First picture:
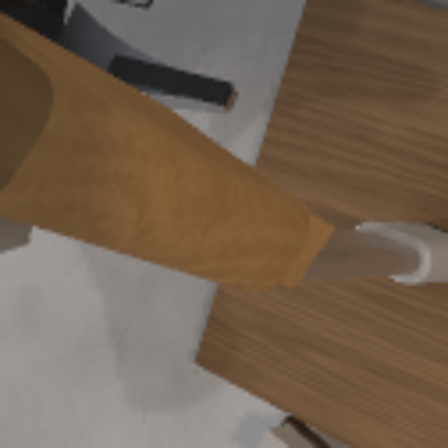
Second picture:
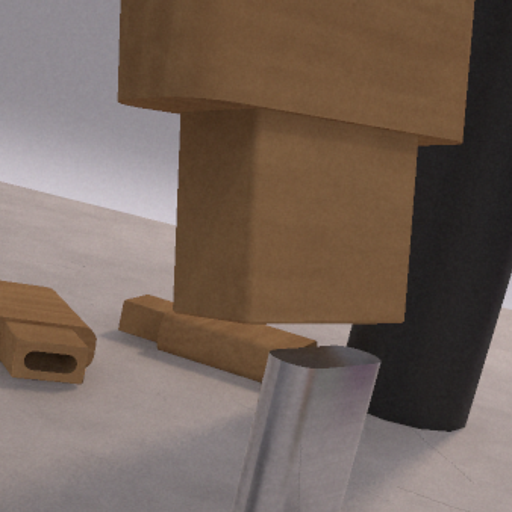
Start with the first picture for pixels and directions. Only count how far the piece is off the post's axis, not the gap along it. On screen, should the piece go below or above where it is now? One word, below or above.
below
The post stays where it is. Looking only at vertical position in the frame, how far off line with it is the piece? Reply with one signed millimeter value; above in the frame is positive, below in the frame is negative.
+5.0 mm
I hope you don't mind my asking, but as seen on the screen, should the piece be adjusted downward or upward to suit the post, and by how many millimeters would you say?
Downward, 5.0 mm
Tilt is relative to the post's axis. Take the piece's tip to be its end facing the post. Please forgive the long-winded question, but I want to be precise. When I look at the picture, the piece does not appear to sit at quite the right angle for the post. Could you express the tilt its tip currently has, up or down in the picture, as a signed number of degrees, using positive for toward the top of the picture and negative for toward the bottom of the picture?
-11.8°
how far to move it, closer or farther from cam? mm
farther, 1.8 mm
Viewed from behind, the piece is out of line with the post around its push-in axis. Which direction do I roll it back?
Counterclockwise
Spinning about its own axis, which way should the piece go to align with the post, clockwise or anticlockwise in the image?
It should go anticlockwise.
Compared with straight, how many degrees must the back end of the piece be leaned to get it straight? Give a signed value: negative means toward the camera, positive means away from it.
+4.0°
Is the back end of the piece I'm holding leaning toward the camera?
Yes.
